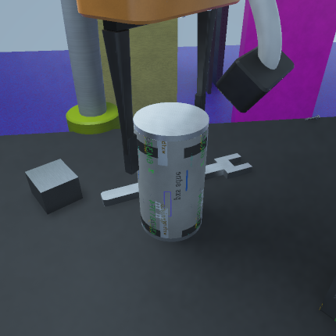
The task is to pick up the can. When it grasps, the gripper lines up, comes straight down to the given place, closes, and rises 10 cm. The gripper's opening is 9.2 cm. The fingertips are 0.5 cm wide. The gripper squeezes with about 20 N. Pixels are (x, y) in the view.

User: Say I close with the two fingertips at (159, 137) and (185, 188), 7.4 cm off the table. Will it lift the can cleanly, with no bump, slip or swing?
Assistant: Yes
